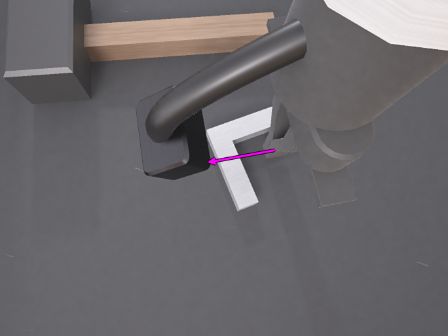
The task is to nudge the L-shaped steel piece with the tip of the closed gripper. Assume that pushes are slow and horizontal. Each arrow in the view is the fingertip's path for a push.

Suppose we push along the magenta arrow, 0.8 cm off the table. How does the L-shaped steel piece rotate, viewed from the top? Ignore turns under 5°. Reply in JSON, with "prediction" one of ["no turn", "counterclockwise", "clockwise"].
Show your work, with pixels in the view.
The push goes from [274, 150] to [209, 161].
In the view, it goes mostly left.
The center of mass is at [251, 141].
The push's line passes below the center of mass.
Pushing left, below the center of mass, turns it clockwise.
Answer: {"prediction": "clockwise"}
